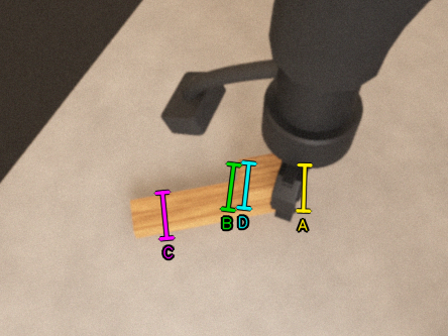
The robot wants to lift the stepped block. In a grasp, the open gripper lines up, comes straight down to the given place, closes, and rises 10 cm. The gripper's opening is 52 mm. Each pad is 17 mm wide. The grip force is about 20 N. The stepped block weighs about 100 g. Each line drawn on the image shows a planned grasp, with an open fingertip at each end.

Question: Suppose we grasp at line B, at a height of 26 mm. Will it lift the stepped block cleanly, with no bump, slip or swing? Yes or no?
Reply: No
